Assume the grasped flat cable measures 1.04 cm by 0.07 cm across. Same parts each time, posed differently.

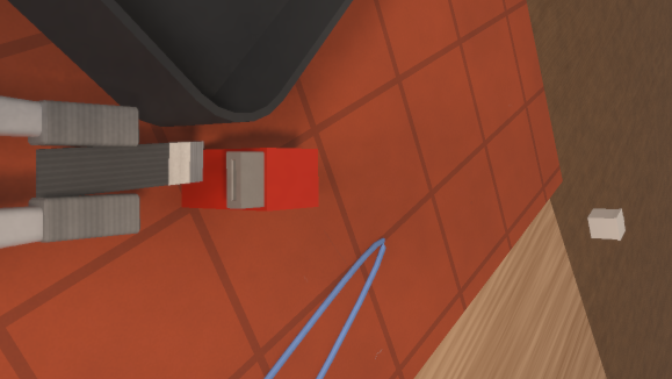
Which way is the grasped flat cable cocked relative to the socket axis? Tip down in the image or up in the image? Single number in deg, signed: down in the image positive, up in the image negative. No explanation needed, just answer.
-4

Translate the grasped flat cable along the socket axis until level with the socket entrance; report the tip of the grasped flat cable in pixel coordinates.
(235, 161)

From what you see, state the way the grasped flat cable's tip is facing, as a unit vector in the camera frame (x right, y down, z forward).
[0.45, -0.07, 0.89]

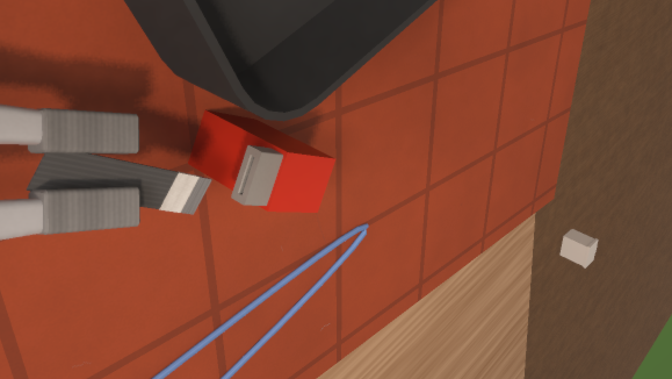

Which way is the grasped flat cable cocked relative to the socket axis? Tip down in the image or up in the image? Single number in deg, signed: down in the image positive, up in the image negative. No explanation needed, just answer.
6

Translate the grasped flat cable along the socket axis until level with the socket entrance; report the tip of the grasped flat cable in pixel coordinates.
(237, 198)

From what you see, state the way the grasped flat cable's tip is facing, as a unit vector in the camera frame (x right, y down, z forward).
[0.45, 0.19, 0.87]

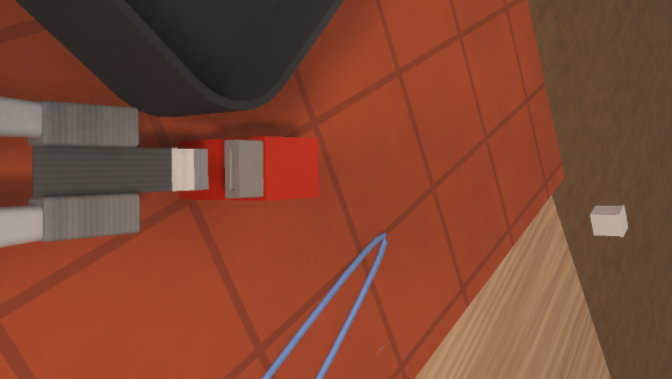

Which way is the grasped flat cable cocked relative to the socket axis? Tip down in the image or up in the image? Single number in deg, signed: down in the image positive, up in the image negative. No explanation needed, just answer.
0

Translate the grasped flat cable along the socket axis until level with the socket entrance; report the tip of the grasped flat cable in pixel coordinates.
(232, 169)

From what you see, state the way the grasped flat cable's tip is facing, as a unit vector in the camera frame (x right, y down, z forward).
[0.52, 0.00, 0.86]

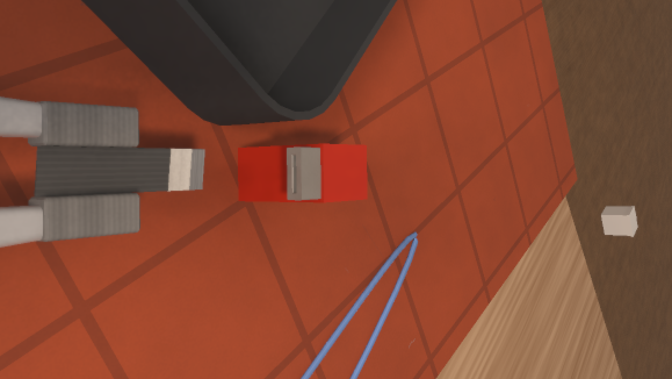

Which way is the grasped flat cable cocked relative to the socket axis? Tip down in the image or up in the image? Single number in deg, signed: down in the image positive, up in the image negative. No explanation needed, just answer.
0

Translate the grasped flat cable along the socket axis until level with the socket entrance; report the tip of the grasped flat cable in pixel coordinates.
(286, 168)

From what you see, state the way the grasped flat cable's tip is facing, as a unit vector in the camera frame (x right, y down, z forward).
[0.45, 0.00, 0.89]

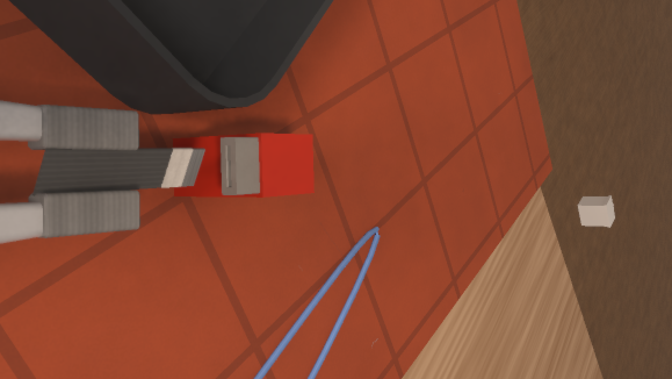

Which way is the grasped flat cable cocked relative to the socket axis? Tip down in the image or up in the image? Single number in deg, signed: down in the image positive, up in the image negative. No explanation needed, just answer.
0

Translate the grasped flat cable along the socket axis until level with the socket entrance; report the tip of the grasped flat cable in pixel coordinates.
(224, 166)

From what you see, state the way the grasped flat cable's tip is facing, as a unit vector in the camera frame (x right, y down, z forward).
[0.40, -0.02, 0.92]

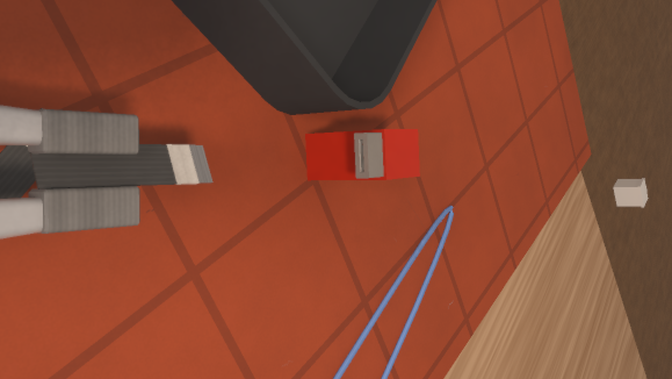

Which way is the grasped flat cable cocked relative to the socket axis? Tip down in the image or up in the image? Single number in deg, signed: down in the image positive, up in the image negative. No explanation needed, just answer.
2

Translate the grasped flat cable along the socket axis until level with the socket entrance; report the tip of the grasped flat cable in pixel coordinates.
(366, 155)

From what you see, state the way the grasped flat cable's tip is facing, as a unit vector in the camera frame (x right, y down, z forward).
[0.52, 0.00, 0.86]

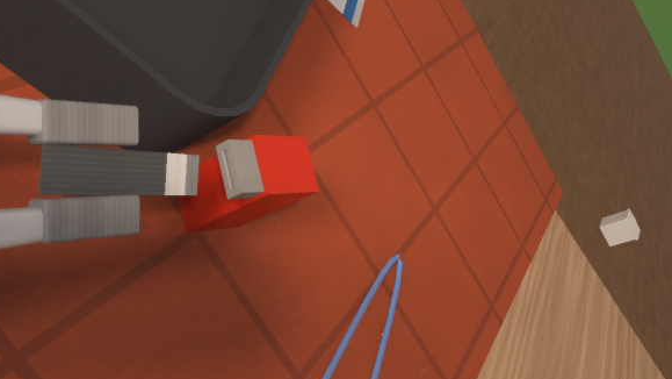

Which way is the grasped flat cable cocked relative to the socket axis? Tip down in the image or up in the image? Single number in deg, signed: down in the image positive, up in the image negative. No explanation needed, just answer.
3

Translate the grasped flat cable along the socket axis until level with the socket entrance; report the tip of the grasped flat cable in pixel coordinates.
(230, 174)

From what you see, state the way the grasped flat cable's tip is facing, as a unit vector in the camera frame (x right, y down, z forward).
[0.37, 0.05, 0.93]

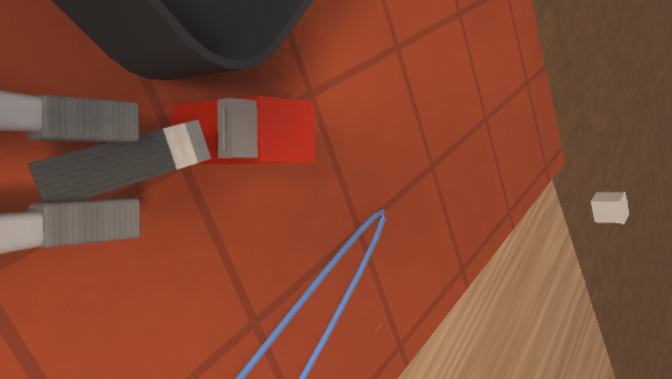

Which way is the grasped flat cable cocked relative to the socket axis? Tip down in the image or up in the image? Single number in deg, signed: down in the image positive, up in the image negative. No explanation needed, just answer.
-16

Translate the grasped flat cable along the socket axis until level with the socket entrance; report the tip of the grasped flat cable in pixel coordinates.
(219, 139)

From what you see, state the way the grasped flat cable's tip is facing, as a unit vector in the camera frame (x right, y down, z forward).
[0.49, -0.27, 0.83]
